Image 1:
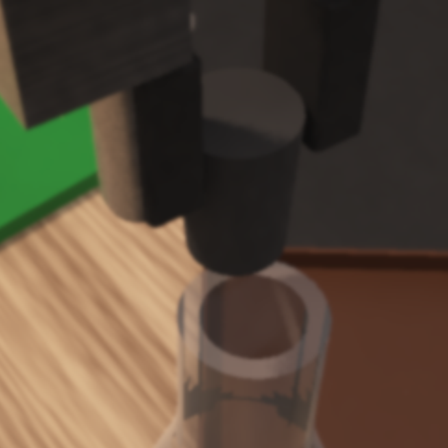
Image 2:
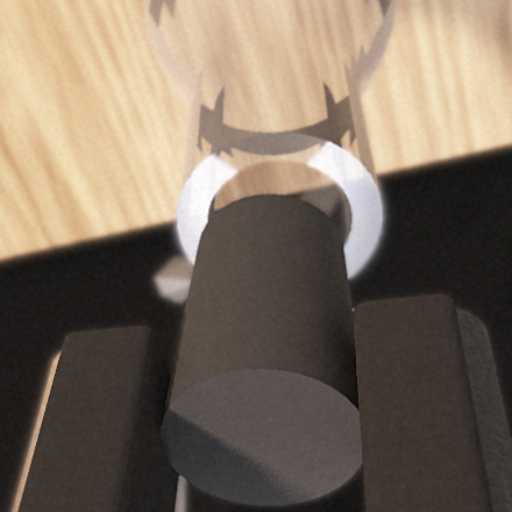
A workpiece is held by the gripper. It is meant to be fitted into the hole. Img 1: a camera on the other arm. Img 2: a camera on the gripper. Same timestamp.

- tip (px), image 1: (235, 237)
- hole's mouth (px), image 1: (253, 315)
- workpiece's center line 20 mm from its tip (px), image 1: (237, 133)
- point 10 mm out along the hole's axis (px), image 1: (257, 271)
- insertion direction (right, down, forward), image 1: [0.00, 0.65, 0.76]
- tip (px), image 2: (270, 253)
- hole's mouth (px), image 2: (279, 222)
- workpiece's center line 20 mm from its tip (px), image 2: (265, 406)
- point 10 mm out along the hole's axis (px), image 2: (282, 278)
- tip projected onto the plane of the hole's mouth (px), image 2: (268, 184)
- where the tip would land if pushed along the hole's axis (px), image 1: (232, 293)

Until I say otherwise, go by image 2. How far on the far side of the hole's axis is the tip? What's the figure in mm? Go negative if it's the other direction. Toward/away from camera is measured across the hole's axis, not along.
-5.1

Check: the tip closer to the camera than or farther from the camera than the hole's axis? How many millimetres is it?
closer, 5.1 mm

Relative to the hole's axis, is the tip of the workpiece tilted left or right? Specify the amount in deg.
right, 2 deg

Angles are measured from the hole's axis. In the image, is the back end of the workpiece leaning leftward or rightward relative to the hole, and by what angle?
Leftward, 2°

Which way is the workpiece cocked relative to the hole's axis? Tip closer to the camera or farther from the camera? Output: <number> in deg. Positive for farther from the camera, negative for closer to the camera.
-2
